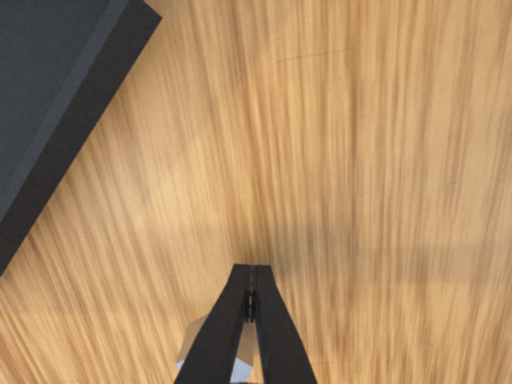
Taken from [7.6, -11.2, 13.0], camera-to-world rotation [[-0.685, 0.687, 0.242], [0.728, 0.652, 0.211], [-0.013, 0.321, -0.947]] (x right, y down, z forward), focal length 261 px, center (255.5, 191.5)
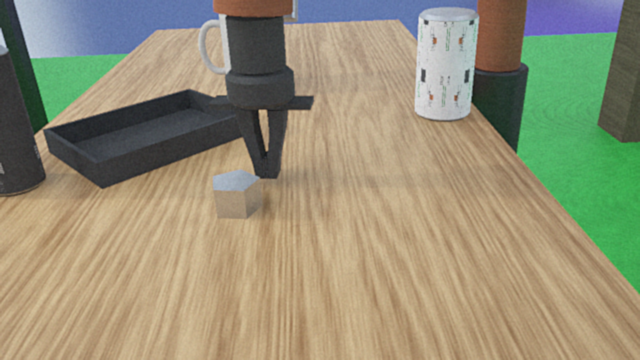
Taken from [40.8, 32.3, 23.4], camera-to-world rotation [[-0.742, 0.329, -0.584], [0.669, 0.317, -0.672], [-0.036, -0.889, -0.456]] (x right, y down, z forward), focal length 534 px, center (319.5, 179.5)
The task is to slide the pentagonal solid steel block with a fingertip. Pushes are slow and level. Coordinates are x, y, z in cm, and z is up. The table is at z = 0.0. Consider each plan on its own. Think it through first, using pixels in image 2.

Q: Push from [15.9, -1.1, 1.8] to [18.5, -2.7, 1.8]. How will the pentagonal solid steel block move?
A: Center of mass: [235, 194]
Path: [285, 184] to [249, 189]
The line of the push goes through the center of mass.
That leaves almost no lever to turn it.
Answer: It slides along with almost no turn.

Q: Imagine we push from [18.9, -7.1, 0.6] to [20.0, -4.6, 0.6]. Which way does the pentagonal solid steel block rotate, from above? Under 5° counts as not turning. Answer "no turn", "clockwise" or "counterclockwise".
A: Center of mass: [235, 194]
Path: [219, 186] to [224, 199]
Looking along the push, its line passes 0.9 cm right of the center of mass.
Pushing on the right turns it counterclockwise.
Answer: counterclockwise

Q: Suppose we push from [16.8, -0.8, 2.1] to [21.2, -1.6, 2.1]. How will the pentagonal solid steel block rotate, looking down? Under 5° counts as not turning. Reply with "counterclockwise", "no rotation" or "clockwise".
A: Center of mass: [235, 194]
Path: [277, 185] to [230, 200]
Looking along the push, its line passes 1.9 cm left of the center of mass.
Pushing on the left turns it clockwise.
Answer: clockwise
